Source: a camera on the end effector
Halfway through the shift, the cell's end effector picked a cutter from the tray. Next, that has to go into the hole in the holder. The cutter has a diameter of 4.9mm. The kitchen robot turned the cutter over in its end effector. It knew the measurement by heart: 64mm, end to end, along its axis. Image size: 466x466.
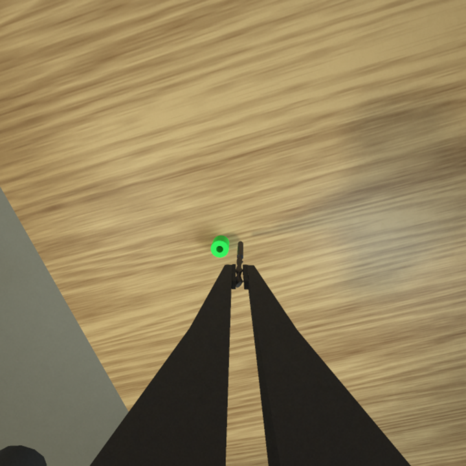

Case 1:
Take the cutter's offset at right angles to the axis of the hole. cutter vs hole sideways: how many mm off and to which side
18.9 mm, right

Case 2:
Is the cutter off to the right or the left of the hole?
It's off to the right.

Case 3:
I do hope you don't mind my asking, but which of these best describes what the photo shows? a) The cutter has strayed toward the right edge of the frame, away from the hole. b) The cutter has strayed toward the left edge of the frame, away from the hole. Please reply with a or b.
a

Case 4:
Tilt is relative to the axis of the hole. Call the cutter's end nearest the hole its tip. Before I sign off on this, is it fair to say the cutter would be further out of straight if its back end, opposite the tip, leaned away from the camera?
Yes

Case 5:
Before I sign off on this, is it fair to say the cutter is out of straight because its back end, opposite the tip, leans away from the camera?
Yes

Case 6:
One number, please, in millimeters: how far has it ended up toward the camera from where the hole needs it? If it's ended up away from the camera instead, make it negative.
+8.7 mm

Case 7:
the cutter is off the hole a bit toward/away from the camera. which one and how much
toward, 8.7 mm

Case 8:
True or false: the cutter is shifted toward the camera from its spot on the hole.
True

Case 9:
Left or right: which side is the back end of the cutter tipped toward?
Left

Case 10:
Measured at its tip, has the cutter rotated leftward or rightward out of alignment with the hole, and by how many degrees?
Rightward, 2.2°
